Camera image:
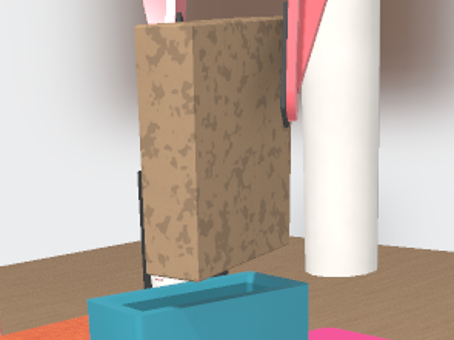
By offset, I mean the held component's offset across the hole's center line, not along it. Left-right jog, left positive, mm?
7.0 mm
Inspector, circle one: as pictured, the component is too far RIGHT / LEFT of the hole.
Right
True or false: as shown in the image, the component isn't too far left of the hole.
True
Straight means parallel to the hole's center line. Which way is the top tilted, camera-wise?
Toward the camera.
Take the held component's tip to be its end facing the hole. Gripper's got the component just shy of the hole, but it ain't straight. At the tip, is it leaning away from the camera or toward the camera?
Away
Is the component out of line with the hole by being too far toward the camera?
Yes
